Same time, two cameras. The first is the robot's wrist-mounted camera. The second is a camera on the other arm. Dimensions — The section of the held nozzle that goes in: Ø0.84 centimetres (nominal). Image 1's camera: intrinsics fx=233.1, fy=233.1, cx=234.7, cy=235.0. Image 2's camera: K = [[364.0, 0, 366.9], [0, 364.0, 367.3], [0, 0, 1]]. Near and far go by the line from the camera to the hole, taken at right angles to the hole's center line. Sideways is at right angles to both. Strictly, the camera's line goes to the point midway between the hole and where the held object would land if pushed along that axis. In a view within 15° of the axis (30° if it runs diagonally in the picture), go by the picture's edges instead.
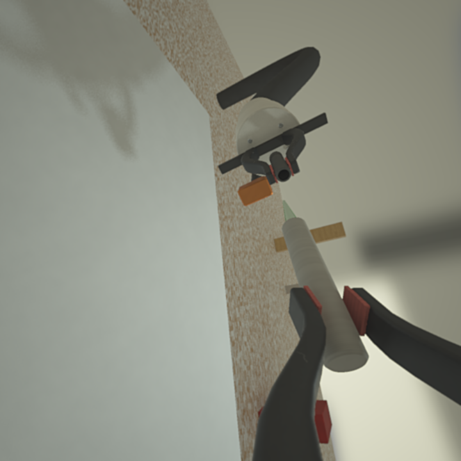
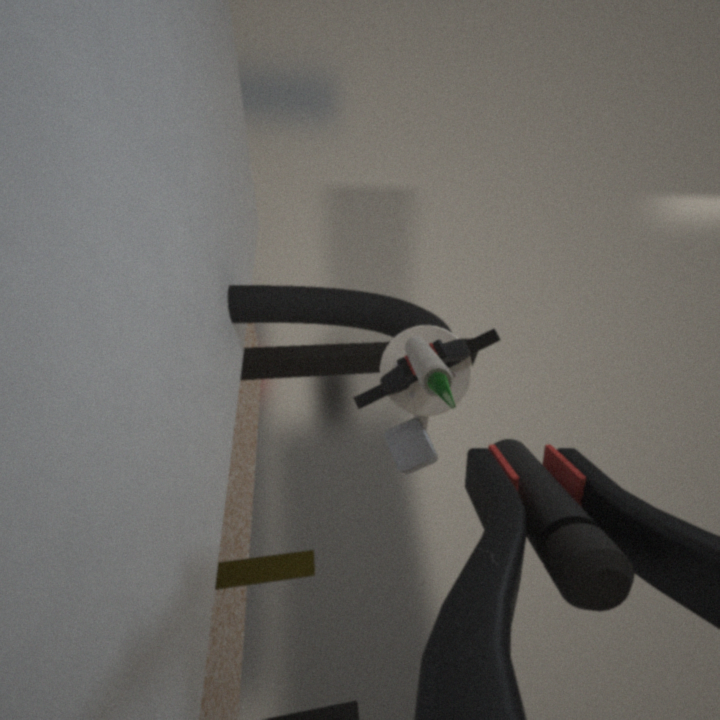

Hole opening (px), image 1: (283, 175)
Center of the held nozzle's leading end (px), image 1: (283, 201)
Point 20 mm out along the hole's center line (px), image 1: (289, 186)
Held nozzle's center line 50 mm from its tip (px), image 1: (302, 249)
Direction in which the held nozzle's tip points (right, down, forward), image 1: [-0.02, -0.60, 0.80]
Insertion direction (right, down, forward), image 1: [-0.02, -0.60, 0.80]
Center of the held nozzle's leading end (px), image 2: (453, 406)
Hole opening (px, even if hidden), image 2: (506, 459)
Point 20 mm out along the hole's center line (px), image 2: (482, 427)
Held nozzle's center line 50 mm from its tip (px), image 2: (429, 369)
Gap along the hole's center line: 31.0 mm
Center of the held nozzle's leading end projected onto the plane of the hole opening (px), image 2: (480, 449)
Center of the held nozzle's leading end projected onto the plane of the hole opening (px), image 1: (276, 181)
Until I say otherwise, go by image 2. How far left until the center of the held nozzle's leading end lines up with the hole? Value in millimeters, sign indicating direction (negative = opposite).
-4.0
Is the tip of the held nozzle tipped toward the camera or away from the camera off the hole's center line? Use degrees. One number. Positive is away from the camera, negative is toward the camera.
0
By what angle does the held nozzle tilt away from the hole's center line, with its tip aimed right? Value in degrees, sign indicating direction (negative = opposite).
0
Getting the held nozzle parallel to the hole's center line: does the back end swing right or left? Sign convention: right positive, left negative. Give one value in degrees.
0
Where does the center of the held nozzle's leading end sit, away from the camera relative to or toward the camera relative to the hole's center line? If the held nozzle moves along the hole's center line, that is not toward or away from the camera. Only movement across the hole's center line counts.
Toward
